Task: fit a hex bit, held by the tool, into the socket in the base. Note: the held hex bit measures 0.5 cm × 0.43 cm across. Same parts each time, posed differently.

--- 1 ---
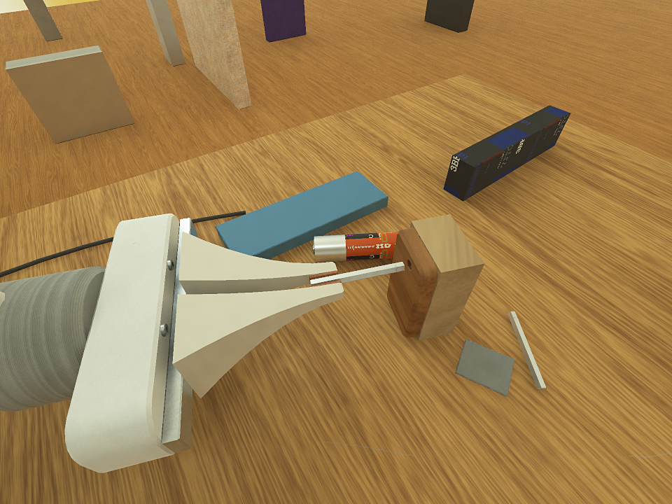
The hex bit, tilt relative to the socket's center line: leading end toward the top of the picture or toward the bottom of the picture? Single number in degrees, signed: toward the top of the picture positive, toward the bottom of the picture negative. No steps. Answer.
0

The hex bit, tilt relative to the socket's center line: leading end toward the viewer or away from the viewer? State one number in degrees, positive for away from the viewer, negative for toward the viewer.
0

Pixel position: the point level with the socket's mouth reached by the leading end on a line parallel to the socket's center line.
(409, 265)

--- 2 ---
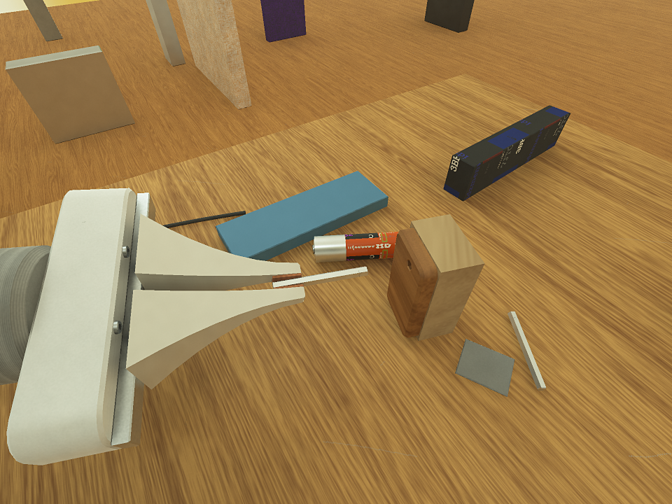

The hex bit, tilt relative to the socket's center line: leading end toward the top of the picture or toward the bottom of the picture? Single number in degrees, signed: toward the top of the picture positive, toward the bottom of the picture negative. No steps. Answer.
-2

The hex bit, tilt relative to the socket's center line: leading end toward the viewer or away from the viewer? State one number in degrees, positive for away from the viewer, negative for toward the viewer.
0

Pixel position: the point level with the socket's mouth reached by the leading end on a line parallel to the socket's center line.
(405, 262)

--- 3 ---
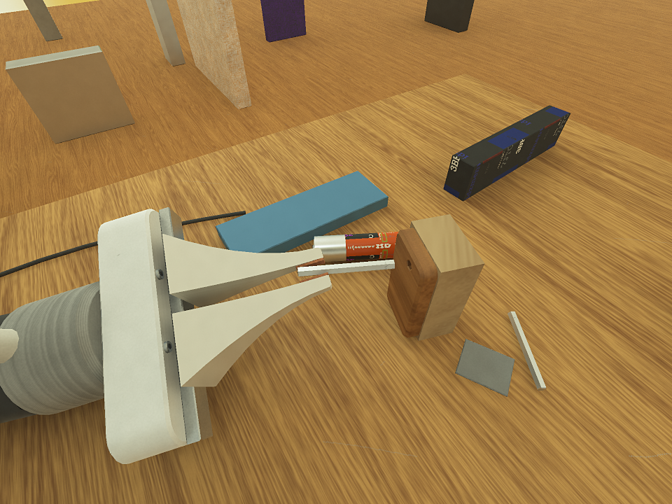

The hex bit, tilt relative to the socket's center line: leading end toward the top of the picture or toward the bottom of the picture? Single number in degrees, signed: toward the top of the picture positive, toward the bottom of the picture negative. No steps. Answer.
-7

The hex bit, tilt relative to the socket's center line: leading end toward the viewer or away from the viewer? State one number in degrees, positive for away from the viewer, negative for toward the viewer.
-5

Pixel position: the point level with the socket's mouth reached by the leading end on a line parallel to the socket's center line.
(409, 261)

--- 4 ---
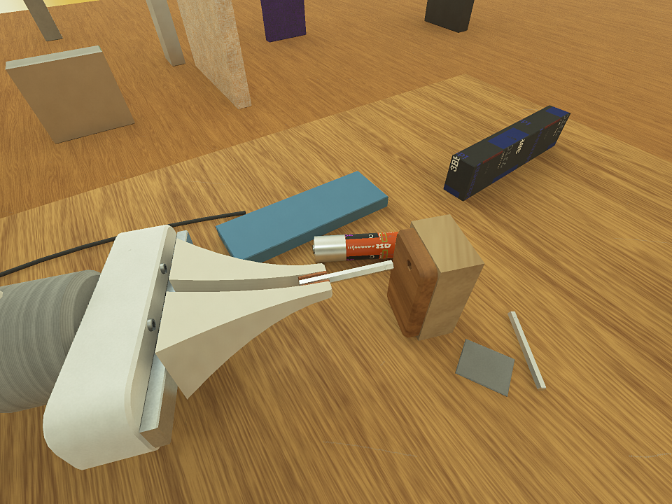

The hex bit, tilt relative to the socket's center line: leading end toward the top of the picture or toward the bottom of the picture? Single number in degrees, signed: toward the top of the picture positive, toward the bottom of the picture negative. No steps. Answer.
1

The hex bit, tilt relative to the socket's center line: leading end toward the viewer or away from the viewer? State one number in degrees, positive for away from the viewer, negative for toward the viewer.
-2

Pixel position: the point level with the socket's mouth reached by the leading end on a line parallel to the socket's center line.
(407, 261)
